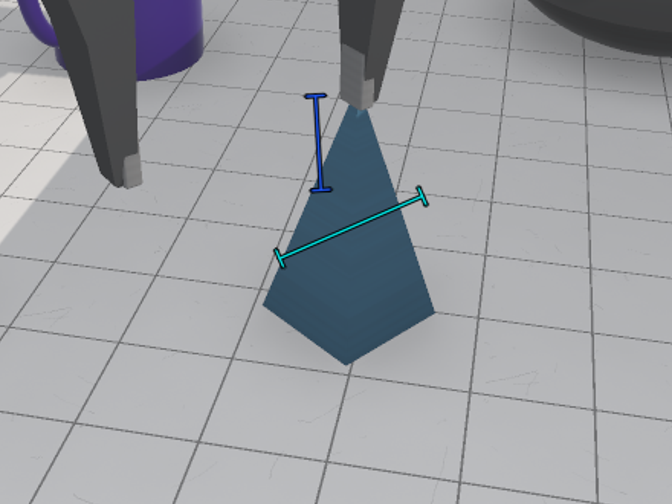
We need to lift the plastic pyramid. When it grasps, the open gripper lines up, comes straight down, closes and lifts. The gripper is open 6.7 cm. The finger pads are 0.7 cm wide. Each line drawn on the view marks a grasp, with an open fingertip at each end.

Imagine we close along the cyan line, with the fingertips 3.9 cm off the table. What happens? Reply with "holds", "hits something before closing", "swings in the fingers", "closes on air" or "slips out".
holds
